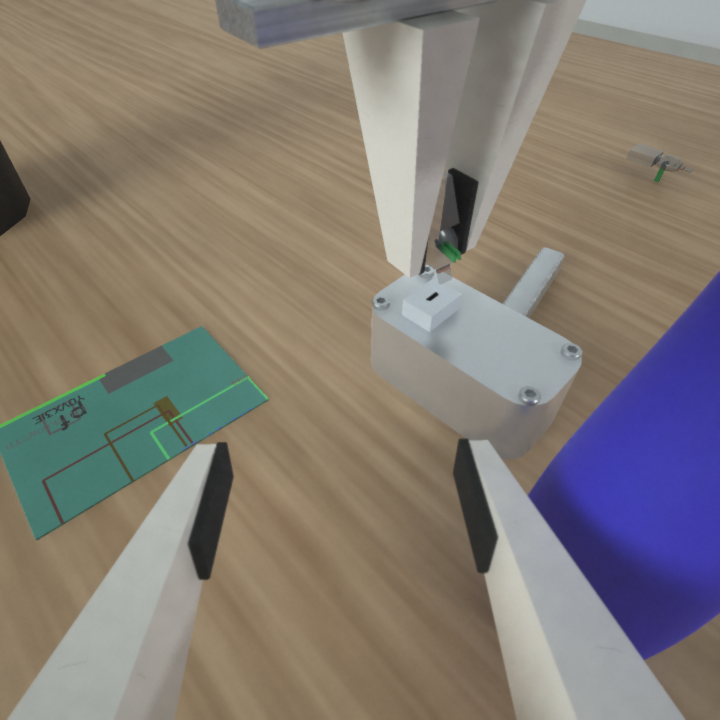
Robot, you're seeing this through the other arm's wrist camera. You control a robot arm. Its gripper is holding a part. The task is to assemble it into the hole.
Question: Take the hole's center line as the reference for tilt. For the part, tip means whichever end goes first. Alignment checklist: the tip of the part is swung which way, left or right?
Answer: right
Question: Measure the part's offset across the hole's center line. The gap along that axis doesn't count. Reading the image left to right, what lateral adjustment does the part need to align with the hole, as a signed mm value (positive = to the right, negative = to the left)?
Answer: -3.8 mm
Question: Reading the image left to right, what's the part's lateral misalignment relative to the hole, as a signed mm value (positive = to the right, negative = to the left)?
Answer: +3.8 mm
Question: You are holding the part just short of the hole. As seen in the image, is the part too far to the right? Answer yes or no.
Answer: Yes
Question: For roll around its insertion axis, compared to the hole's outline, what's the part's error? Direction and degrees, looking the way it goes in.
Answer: Clockwise 24°
